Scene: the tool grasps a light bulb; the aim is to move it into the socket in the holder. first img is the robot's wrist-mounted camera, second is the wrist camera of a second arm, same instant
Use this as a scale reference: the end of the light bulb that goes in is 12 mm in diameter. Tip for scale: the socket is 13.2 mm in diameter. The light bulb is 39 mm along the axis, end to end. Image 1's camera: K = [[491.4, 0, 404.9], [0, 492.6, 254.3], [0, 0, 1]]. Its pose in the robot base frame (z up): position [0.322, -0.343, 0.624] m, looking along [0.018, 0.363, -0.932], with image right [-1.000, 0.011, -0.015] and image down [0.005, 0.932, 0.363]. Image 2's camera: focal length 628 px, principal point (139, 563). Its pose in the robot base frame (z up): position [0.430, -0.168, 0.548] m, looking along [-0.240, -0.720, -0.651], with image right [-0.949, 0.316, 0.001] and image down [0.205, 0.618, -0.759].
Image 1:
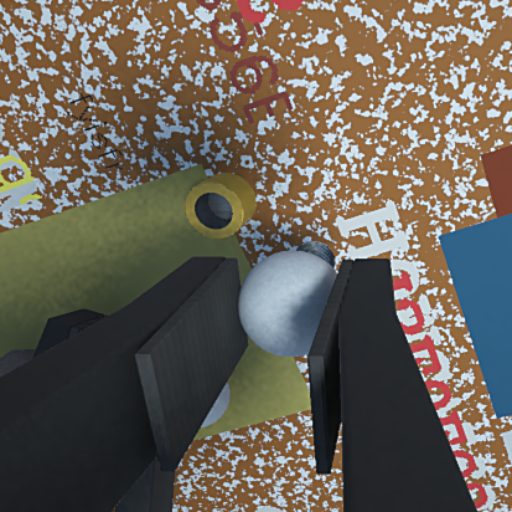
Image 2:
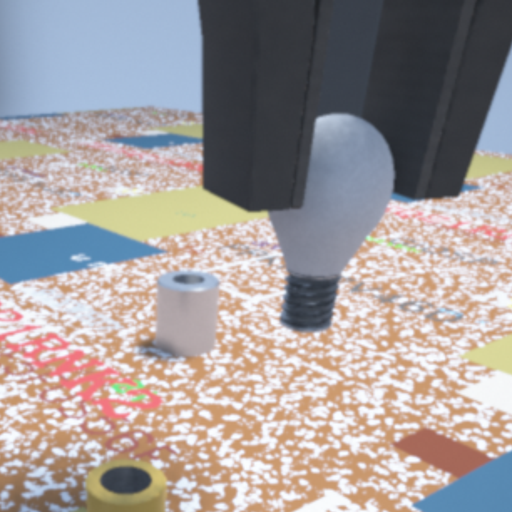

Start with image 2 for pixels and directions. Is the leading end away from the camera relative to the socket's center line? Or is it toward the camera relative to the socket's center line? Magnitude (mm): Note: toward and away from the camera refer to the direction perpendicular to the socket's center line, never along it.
away, 14.1 mm
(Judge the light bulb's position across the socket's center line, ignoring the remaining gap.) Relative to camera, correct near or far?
Near
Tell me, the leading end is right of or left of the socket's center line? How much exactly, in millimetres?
right, 39.3 mm
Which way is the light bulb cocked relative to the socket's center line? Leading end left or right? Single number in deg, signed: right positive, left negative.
0
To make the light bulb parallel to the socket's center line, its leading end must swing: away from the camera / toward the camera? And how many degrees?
0°
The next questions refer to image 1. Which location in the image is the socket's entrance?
(213, 211)
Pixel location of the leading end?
(314, 260)
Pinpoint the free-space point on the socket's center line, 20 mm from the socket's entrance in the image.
(189, 229)
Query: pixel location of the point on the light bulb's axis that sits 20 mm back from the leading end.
(299, 290)
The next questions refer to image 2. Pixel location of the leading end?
(304, 324)
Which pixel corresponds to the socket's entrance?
(125, 479)
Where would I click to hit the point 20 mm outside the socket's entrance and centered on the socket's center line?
(124, 406)
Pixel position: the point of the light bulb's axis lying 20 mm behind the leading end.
(321, 225)
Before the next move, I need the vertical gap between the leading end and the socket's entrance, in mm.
35.5 mm
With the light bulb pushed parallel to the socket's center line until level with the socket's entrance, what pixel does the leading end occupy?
(281, 460)
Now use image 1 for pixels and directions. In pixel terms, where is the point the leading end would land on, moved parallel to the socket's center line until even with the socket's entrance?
(333, 221)
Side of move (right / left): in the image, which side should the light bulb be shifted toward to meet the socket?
Left
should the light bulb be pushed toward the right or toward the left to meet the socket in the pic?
toward the left
